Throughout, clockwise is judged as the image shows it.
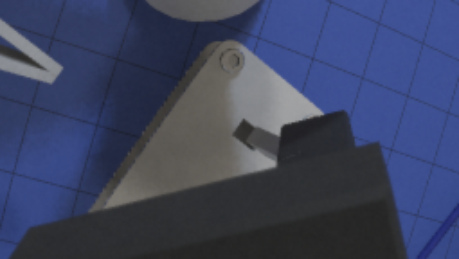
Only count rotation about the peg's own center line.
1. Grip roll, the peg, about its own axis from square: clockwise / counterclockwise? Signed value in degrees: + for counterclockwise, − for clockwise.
30

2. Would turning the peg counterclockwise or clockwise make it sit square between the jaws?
Clockwise

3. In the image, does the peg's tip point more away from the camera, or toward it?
Away
